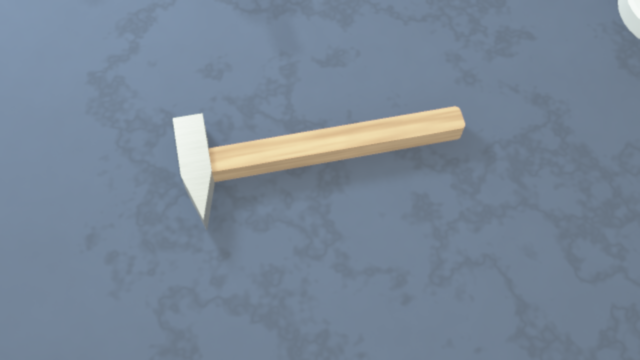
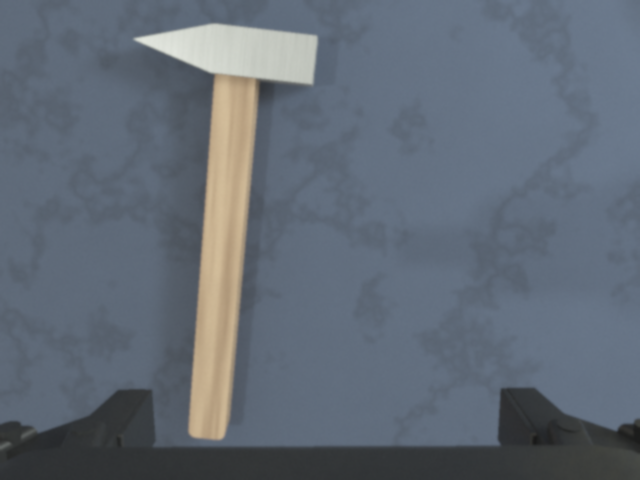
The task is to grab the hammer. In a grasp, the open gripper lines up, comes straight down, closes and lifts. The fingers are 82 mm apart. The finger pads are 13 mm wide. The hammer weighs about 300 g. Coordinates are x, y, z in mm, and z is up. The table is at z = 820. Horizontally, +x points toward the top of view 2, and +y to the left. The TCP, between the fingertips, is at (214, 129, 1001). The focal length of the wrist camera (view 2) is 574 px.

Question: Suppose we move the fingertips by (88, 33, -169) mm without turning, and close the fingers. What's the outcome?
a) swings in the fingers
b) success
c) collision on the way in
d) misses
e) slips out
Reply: b

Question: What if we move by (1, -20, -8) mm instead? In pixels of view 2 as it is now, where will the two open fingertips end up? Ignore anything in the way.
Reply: (242, 395) and (570, 394)

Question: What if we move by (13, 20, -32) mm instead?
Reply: (113, 320) and (397, 318)
